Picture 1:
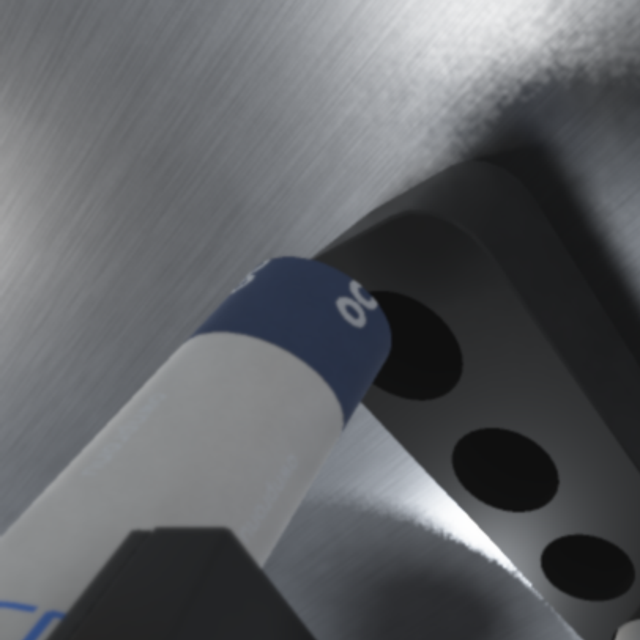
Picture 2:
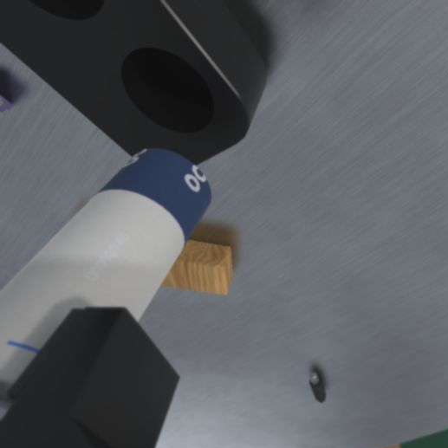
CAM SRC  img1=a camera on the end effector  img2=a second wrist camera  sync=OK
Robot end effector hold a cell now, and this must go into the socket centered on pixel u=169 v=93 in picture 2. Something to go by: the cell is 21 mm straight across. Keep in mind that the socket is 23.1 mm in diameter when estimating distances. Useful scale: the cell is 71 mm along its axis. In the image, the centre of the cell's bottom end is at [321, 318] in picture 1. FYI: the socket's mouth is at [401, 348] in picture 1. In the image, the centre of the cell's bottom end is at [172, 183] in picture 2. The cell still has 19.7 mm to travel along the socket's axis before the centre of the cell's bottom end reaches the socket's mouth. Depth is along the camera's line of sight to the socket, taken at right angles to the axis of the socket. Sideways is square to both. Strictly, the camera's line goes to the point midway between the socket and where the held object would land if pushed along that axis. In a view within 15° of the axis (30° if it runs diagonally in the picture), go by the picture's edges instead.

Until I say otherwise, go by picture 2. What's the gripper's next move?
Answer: Tilt the cell's tail end 6° right and 2° away from the camera, pivoting on its tip. Shift the cell 11.0 mm left and 10.9 mm towards the camera. Then push it straight in.
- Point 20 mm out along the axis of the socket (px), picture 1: [354, 404]
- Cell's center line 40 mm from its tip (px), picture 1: [188, 496]
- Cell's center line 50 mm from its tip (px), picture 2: [69, 315]
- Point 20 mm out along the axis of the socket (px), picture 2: [143, 131]
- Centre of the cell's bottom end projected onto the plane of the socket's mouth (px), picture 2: [192, 145]
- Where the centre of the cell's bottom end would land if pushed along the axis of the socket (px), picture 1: [374, 269]
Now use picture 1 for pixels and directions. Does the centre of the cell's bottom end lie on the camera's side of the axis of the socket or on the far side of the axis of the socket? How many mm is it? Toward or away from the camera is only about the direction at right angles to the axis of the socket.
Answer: Camera's side, 10.0 mm
